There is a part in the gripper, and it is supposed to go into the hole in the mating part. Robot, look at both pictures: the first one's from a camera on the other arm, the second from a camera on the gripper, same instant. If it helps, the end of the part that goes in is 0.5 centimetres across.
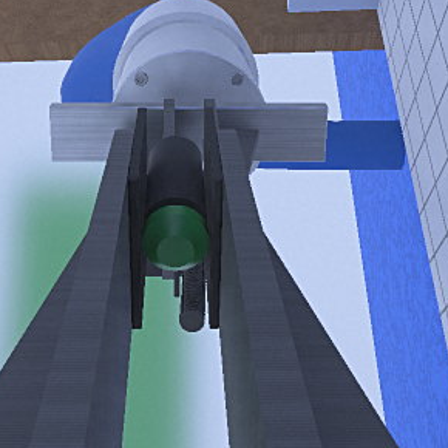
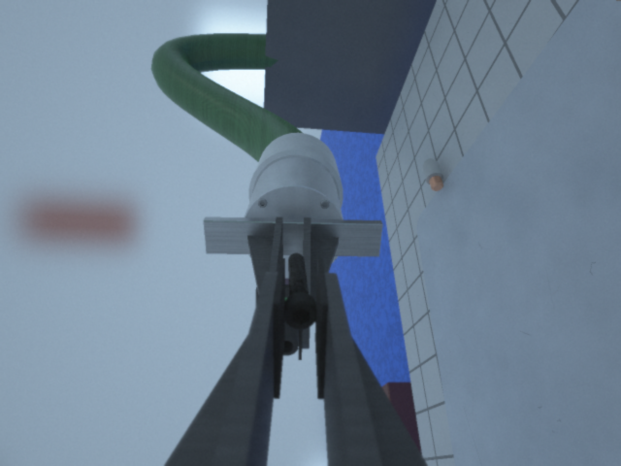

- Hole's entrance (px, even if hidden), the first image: (175, 158)
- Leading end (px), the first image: (191, 322)
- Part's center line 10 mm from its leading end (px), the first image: (193, 290)
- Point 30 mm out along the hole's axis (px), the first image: (175, 93)
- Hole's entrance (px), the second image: (286, 346)
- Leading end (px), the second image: (296, 259)
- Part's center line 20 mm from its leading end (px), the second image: (298, 292)
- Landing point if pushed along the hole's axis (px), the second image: (296, 256)
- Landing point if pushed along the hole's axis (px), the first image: (192, 330)

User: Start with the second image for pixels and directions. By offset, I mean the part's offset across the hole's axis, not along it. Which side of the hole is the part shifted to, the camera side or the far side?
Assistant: The camera side, 35.5 mm.

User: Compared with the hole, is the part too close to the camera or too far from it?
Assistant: Too close

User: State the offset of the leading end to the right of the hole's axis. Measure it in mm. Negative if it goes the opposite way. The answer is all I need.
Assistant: 1.6

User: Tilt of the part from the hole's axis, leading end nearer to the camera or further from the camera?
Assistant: Further

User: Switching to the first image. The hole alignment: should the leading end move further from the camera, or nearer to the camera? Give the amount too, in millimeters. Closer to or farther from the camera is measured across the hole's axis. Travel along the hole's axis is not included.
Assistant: 35.5 mm nearer
